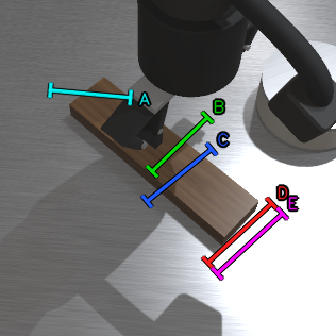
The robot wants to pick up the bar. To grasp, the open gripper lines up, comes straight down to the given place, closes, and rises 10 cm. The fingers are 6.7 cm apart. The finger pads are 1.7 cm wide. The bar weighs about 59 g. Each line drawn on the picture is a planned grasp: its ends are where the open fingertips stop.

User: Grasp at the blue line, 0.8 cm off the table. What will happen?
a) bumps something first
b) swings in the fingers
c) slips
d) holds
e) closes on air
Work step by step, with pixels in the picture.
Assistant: Open fingertips: (147, 201) and (211, 149)
Way in: clear.
The fingers overlap it by 0.7 cm from their tips.
Width at the pads: 3.9 cm
Once gripped, the pads press on it head-on.
Weight: about 59 g
Center of mass: (158, 155), 2.3 cm horizontally from the middle of where it's gripped
The pads can hold that.
Answer: d
